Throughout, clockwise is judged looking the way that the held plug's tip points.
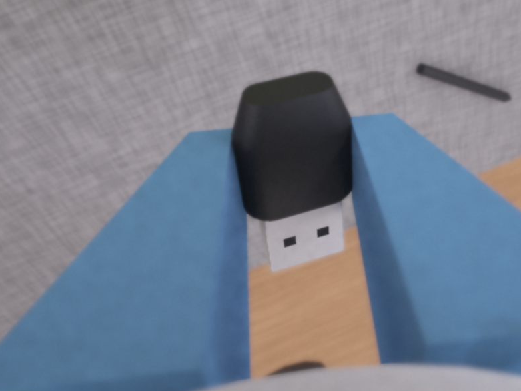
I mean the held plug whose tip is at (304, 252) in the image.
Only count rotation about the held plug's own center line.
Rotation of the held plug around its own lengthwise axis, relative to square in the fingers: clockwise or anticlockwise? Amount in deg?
anticlockwise, 15°
